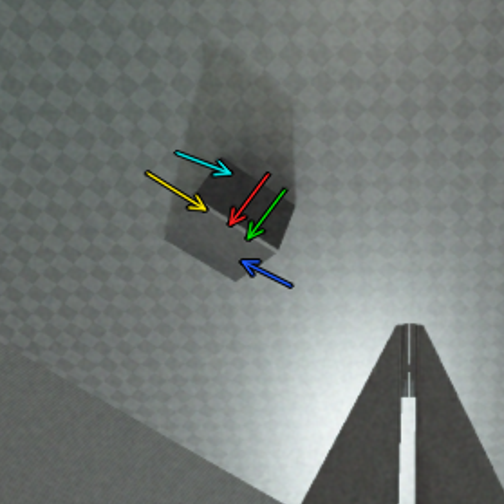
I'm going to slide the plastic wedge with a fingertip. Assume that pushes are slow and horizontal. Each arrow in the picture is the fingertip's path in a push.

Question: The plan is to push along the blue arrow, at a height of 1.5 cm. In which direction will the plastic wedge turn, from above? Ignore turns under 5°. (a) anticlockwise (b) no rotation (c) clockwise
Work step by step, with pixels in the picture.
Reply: The push goes from [290, 285] to [242, 261].
In the picture, it goes mostly left.
The center of mass is at [230, 224].
The push's line passes below the center of mass.
Pushing left, below the center of mass, turns it clockwise.
Answer: c
